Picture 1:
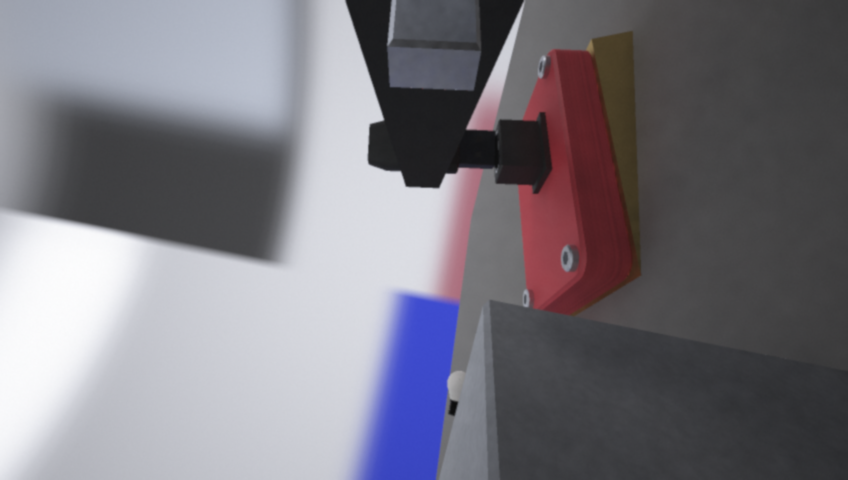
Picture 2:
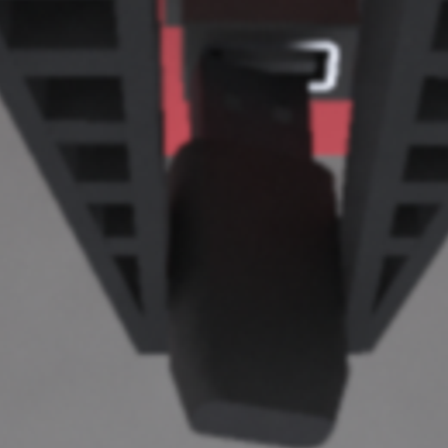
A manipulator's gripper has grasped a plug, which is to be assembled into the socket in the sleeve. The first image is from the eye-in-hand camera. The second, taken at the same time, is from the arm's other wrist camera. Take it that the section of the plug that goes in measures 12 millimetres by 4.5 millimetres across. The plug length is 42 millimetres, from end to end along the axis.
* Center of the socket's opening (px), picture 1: x=496, y=151
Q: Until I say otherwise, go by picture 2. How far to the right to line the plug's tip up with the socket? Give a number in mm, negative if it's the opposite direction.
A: 2.1
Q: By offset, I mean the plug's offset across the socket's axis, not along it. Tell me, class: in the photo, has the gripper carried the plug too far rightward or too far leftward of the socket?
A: It has carried it too far leftward.
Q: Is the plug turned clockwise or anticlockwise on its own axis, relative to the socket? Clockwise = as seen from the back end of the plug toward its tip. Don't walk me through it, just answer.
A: Clockwise
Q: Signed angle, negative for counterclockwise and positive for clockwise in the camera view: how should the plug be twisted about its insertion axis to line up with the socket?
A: -17°
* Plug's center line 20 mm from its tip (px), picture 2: x=254, y=236
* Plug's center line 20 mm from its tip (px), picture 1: x=434, y=147
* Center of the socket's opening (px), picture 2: x=269, y=66
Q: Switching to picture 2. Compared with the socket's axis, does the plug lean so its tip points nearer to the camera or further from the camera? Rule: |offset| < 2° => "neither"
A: neither
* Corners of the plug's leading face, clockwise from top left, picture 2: x=200, y=53, x=310, y=80, x=295, y=110, x=187, y=85
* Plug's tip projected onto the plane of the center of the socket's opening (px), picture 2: x=248, y=79
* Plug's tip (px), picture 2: x=248, y=82
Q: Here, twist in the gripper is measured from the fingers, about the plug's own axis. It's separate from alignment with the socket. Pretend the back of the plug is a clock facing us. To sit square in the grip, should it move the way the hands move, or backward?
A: It should move backward, 17°.
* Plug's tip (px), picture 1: x=494, y=150
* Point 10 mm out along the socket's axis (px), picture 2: x=272, y=141
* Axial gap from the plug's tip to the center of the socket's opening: 0.4 mm
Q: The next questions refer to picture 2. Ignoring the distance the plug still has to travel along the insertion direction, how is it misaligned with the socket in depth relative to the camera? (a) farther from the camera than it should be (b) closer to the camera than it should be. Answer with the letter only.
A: a
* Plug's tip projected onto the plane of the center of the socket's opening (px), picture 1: x=495, y=150
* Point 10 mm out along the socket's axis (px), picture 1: x=466, y=150
